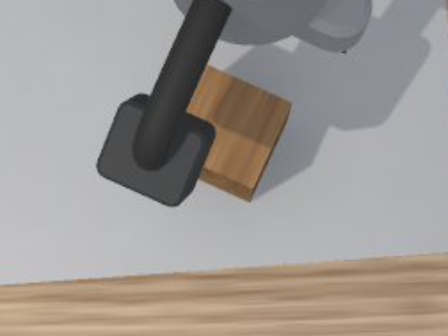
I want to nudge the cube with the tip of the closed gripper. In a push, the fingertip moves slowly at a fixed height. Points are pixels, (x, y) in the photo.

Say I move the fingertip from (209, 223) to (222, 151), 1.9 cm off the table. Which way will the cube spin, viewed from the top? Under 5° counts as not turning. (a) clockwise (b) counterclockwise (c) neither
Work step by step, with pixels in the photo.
In the photo, it goes mostly up.
The center of mass is at (228, 135).
The push's line passes through the center of mass.
Pushing up, through the center of mass, slides it with almost no turn.
Answer: c
